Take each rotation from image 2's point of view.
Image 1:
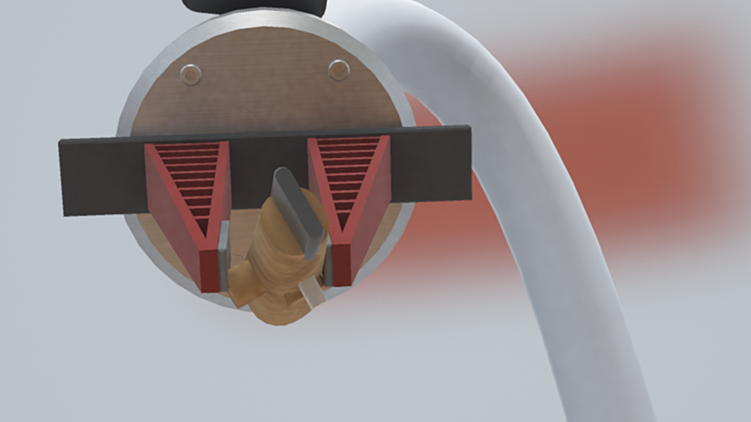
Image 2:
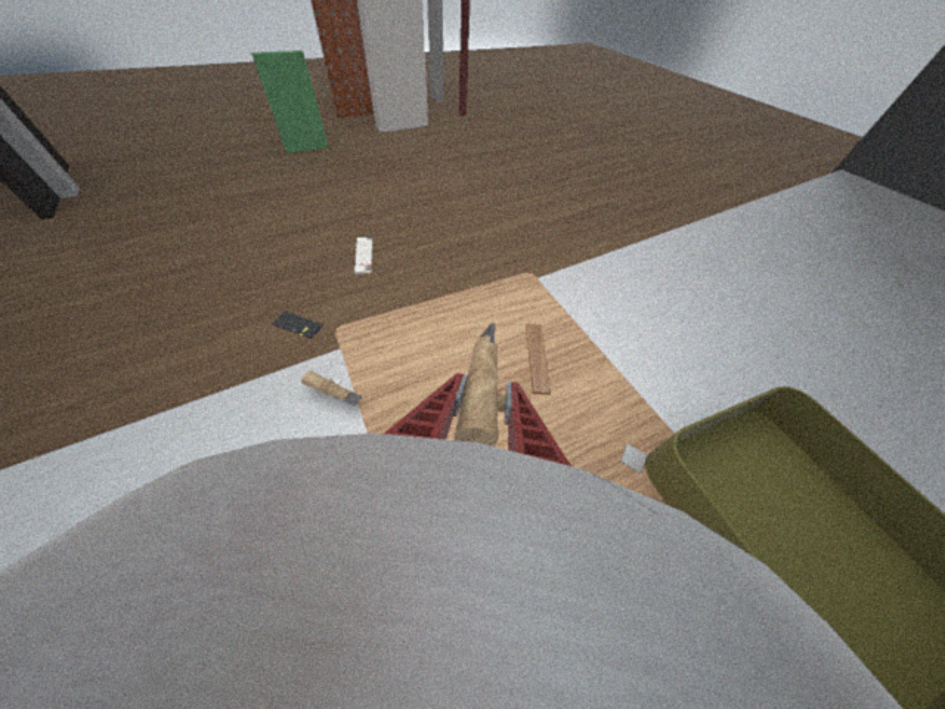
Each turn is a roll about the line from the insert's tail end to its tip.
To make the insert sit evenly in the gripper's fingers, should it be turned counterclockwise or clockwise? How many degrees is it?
counterclockwise, 27°

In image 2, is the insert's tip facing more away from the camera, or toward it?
away
